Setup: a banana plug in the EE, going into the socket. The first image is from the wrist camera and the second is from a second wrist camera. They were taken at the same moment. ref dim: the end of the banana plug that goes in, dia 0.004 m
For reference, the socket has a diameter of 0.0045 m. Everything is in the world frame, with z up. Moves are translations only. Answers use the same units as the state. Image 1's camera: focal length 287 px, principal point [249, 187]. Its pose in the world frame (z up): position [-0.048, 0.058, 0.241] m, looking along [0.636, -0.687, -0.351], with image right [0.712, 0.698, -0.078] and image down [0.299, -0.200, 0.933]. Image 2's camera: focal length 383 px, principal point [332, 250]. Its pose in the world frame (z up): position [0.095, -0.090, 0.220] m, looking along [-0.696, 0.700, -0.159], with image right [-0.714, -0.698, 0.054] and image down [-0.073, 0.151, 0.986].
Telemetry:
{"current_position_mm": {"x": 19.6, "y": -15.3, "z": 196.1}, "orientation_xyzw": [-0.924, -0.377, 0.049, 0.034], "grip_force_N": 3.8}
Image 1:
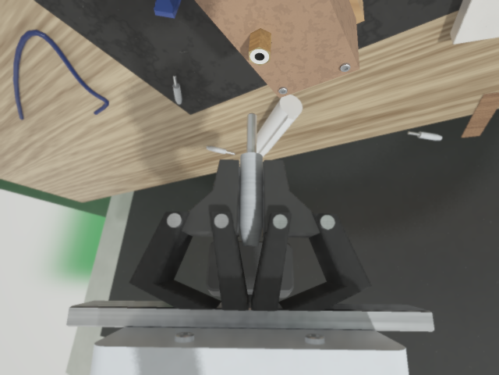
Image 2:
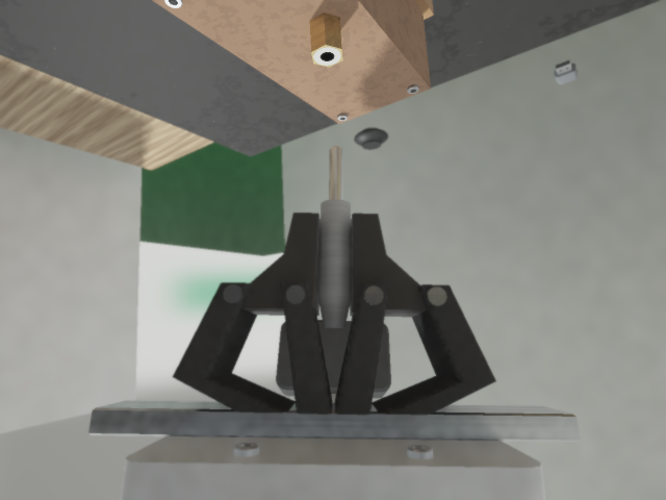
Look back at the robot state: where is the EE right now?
{"x": 19.6, "y": -15.3, "z": 196.1}
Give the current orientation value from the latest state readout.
[-0.924, -0.377, 0.049, 0.034]
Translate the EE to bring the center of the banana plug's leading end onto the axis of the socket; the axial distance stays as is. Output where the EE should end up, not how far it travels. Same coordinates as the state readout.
{"x": 20.2, "y": -14.4, "z": 196.1}
